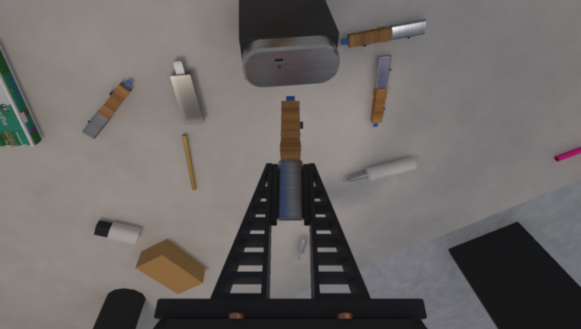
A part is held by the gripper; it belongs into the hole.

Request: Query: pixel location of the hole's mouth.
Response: (279, 60)

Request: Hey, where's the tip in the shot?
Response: (290, 96)

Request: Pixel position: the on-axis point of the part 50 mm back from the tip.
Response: (290, 181)

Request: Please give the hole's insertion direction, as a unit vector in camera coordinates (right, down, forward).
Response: [-0.11, -0.77, 0.62]

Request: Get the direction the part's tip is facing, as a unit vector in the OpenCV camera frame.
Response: [0.00, -0.87, 0.50]

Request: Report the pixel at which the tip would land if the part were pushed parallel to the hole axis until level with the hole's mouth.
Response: (285, 65)

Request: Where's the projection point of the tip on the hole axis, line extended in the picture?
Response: (283, 91)

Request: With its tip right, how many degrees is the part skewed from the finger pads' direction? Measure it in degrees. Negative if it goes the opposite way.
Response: 0

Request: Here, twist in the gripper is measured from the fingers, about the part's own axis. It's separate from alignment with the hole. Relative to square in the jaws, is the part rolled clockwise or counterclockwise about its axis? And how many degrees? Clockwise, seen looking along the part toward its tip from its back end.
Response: Unclear from this view: somewhere between 20 deg clockwise and 13 deg counterclockwise. I'd look again from closer, or from another side.

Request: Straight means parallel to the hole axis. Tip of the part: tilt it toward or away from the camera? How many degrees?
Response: Away, 8°

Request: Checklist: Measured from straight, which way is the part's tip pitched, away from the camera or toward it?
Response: The tip is pitched 8° toward the camera.

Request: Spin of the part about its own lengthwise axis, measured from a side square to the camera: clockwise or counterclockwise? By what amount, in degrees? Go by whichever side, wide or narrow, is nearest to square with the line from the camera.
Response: Can't tell exactly from this view: somewhere between 17 deg clockwise and 16 deg counterclockwise. I'd look again from closer, or from another side.

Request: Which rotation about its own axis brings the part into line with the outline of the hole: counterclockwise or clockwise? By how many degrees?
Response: Can't tell exactly from this view: somewhere between 8 deg clockwise and 26 deg counterclockwise. A closer look or another angle would help.

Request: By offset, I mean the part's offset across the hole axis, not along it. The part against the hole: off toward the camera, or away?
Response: away

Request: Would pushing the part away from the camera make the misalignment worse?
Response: Yes
